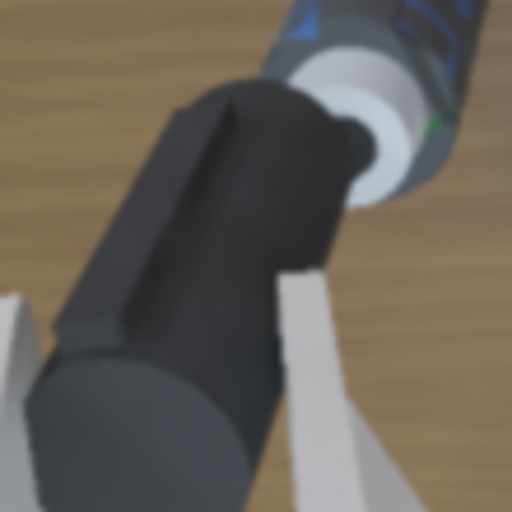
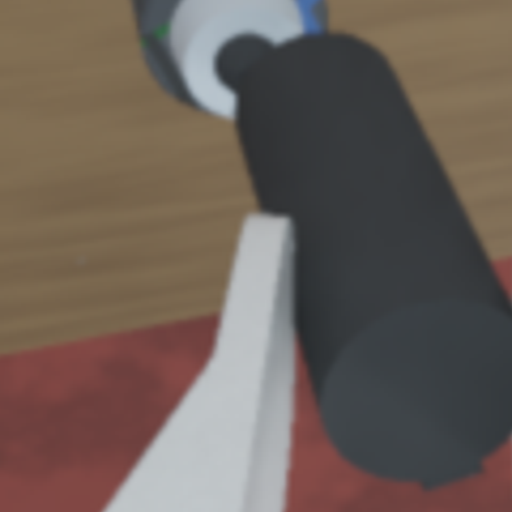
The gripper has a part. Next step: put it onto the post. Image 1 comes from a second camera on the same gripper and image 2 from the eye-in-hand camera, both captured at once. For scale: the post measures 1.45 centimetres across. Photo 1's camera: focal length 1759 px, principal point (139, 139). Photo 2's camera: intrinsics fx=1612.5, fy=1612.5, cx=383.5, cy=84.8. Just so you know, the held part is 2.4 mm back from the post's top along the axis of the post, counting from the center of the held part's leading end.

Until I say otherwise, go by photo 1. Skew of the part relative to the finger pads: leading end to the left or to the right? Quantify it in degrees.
Right, 13.9°

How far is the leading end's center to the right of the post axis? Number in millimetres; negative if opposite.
-6.5

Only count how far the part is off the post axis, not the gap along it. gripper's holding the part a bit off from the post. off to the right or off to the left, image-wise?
to the left
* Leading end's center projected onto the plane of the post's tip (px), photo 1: (268, 150)
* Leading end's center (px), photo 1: (263, 161)
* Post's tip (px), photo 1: (333, 170)
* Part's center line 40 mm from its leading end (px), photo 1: (156, 401)
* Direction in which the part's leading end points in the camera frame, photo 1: [0.26, -0.44, 0.86]
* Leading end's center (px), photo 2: (317, 106)
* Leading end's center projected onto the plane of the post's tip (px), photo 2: (313, 95)
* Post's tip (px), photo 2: (253, 84)
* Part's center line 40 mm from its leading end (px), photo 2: (408, 334)
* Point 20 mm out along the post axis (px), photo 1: (295, 277)
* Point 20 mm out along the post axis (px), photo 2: (286, 183)

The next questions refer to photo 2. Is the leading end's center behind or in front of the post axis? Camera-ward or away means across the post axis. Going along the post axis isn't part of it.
Behind
